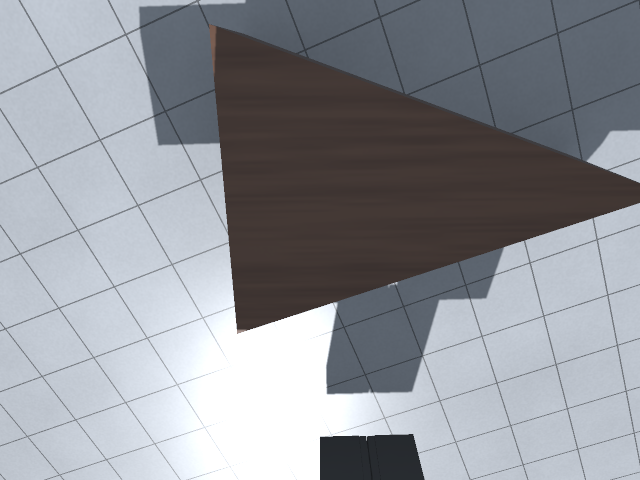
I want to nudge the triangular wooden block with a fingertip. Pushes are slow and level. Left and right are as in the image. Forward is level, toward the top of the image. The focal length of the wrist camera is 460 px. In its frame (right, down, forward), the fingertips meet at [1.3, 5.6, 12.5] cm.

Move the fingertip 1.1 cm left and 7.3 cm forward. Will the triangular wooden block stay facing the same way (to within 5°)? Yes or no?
No

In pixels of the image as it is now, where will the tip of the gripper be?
[326, 186]

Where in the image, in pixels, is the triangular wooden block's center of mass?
[363, 173]

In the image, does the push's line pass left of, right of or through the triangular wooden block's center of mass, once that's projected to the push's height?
Left of it
